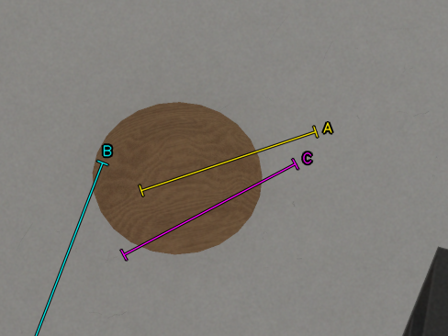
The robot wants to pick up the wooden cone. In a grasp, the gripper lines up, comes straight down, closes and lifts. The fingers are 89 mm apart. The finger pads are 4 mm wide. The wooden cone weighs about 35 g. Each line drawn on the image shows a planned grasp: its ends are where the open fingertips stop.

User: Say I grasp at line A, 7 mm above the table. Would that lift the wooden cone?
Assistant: No
